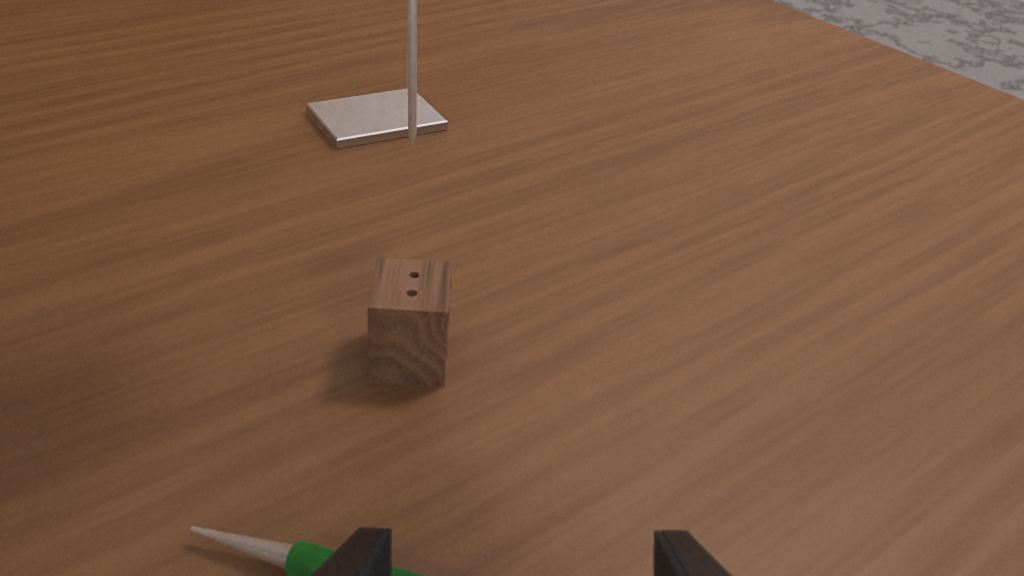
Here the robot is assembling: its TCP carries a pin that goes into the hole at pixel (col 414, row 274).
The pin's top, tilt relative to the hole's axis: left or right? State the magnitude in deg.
1° left
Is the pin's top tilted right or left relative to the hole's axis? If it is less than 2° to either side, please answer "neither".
neither
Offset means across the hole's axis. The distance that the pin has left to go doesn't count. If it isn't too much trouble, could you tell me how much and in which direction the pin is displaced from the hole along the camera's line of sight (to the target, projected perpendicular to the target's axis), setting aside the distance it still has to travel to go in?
6.8 mm away from the camera
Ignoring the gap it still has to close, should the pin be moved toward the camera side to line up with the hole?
Yes
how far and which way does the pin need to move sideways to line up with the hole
1.3 mm right
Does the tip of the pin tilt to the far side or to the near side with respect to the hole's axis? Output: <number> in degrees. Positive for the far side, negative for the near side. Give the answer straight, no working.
-6
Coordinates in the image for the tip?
x=412, y=145
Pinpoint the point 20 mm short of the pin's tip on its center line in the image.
x=412, y=66
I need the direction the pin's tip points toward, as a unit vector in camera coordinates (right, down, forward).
[-0.05, 0.86, 0.50]
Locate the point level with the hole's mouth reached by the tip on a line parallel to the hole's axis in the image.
x=409, y=260
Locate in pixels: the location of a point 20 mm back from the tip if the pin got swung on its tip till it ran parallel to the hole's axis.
x=413, y=69
